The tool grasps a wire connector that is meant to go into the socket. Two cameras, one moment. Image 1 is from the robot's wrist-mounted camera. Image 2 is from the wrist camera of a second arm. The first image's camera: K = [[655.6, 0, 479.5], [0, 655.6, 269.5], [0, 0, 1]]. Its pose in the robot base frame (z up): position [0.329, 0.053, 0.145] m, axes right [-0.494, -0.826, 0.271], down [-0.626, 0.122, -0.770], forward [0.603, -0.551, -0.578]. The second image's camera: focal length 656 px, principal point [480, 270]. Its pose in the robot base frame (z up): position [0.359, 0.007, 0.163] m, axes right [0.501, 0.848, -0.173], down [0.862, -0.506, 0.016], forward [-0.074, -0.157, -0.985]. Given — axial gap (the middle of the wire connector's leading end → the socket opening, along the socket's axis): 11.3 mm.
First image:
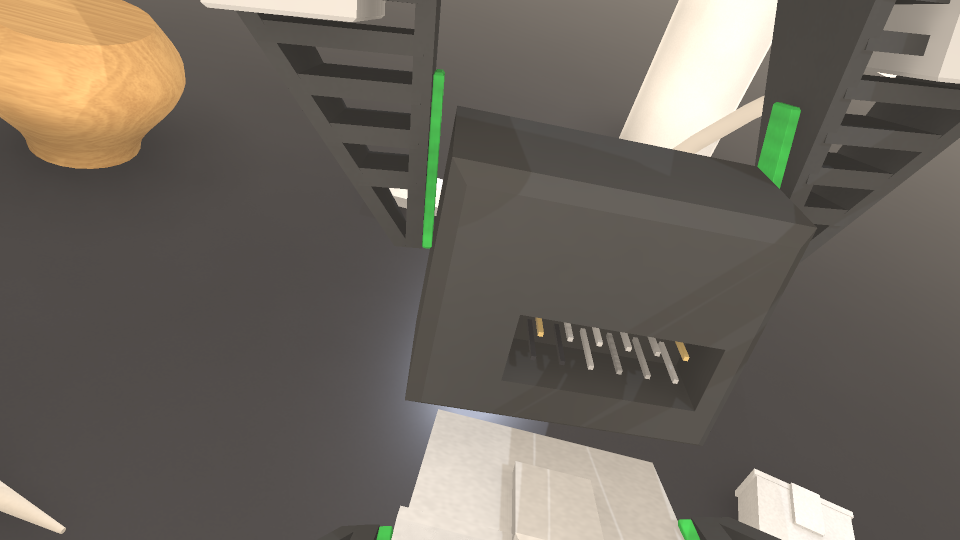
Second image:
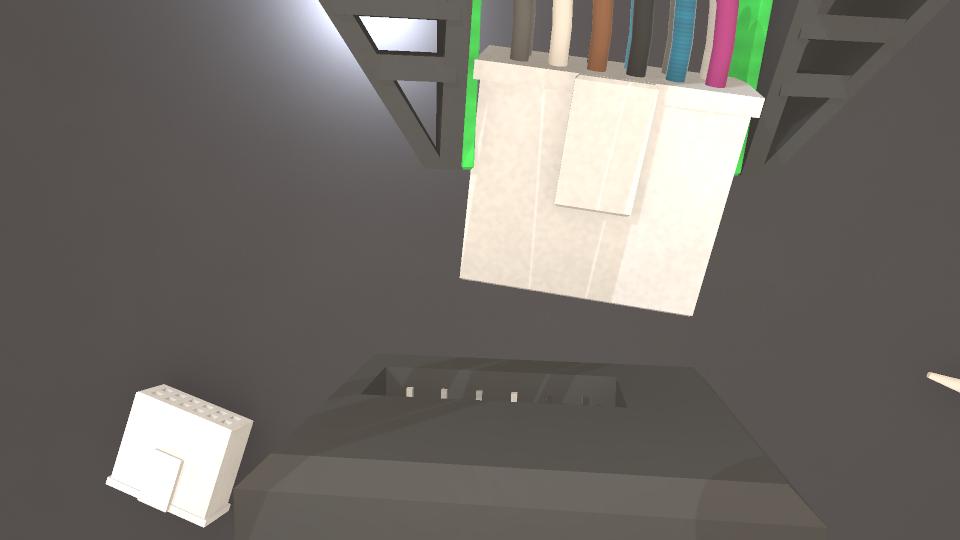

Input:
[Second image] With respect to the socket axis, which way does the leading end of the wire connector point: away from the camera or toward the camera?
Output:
away
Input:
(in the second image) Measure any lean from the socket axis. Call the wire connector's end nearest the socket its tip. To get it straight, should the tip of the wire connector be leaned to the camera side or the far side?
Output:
Lean it 19.3° to the camera side.
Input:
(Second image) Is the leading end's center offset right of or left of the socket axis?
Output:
right
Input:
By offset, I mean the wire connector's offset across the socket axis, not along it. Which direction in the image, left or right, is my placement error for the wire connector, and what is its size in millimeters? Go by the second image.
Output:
Right, 9 mm
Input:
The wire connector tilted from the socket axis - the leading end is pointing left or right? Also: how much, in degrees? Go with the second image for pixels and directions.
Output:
6.9 deg left
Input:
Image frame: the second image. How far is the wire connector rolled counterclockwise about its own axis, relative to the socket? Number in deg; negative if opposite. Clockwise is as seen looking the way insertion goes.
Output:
-1.3
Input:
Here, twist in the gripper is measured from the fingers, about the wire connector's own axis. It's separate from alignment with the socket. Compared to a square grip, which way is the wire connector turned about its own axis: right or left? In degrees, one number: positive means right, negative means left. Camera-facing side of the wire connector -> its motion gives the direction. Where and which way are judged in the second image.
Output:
-15.5
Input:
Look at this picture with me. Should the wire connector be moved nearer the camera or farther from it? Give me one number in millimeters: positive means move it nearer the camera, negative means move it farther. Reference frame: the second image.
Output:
+11 mm
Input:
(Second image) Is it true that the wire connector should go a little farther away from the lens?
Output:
No
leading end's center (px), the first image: [534, 472]
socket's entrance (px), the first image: [611, 365]
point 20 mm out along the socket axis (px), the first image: [642, 479]
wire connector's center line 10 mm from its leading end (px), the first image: [536, 515]
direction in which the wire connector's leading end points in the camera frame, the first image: [0.06, -0.18, 0.98]
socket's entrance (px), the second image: [495, 385]
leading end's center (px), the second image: [574, 278]
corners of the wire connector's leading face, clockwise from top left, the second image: [473, 244], [680, 277], [691, 318], [459, 279]
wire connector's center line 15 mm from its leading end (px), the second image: [596, 166]
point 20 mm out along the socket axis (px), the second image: [498, 211]
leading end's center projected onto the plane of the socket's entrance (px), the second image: [571, 364]
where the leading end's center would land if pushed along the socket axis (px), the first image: [528, 412]
